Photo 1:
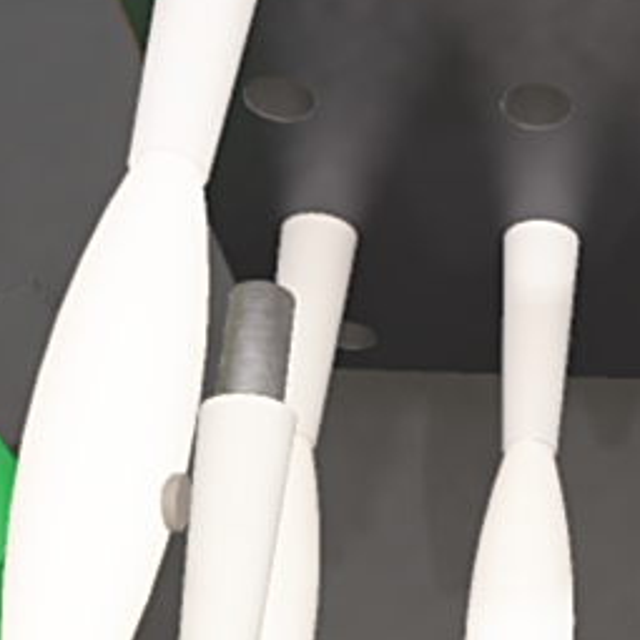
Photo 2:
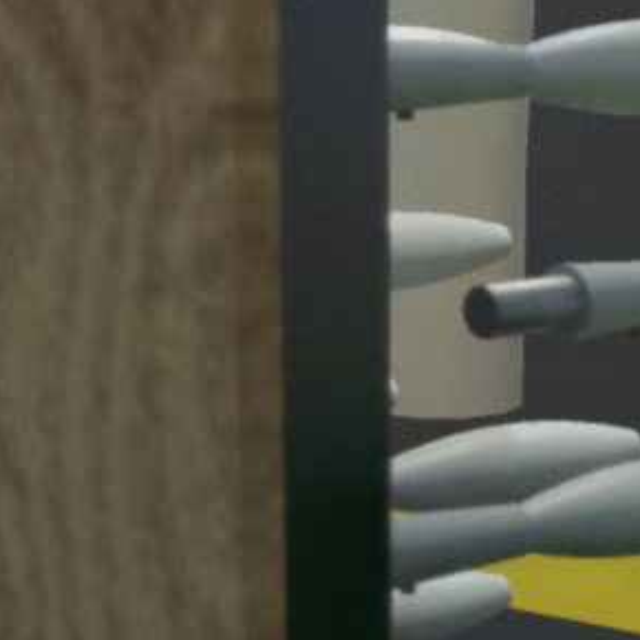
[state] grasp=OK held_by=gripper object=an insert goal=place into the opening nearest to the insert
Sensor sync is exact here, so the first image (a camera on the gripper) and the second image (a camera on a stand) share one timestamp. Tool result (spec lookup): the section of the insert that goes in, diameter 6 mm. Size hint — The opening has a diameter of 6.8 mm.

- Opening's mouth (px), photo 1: [279, 99]
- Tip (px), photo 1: [263, 296]
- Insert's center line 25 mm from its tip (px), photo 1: [230, 558]
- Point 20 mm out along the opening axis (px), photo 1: [249, 272]
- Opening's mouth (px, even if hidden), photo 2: [317, 325]
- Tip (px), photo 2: [480, 312]
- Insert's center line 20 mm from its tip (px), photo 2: [615, 296]
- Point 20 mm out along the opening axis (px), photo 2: [473, 308]
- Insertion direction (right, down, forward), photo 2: [-0.86, 0.07, -0.51]
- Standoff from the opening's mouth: 2.2 cm
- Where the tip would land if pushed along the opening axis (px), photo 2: [309, 330]
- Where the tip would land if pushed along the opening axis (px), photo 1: [295, 104]
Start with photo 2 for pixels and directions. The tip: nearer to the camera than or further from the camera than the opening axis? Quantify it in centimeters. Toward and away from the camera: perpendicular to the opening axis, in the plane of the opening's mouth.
Further, 0.2 cm
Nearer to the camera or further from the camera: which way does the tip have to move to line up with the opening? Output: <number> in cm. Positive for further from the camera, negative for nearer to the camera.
-0.2
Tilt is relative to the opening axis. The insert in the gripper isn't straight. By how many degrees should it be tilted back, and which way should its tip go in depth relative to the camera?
2.1°, tip away from the camera
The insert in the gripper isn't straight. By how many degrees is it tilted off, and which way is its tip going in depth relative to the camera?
2.1°, tip toward the camera
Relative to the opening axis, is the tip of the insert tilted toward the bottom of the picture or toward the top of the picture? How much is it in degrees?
Down, 0.3°
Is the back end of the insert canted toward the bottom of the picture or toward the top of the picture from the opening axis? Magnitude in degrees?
Up, 0.3°
